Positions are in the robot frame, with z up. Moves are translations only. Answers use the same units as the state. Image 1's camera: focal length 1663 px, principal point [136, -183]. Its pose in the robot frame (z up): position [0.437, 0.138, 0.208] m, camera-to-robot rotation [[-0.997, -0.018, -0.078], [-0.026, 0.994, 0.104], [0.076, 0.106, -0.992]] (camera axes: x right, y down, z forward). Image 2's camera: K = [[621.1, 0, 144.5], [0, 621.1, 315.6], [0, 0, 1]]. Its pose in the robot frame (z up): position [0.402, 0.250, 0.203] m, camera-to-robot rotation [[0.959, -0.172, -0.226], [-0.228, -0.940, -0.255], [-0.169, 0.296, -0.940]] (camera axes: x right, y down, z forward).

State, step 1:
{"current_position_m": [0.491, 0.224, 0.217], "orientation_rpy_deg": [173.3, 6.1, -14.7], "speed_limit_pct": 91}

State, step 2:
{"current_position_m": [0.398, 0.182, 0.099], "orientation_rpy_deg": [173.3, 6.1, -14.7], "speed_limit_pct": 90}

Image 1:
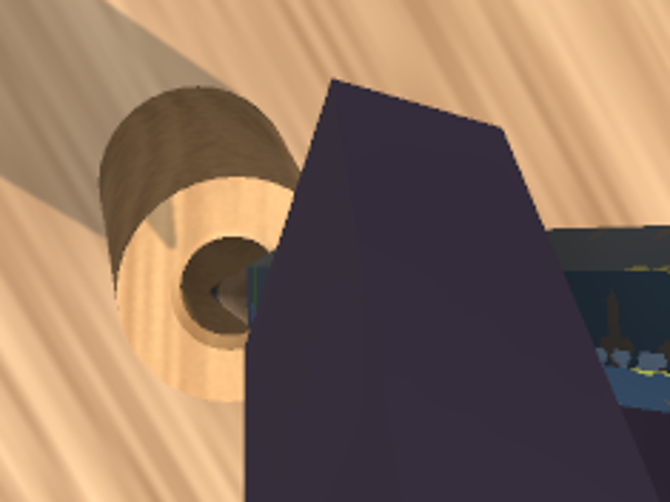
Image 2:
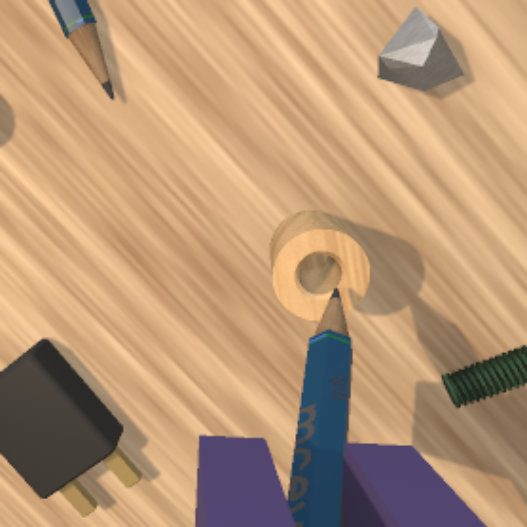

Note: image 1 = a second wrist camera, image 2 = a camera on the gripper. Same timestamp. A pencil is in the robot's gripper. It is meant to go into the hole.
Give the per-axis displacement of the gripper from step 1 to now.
[-0.093, -0.042, -0.118]

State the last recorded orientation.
[173.3, 6.1, -14.7]

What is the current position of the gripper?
[0.398, 0.182, 0.099]
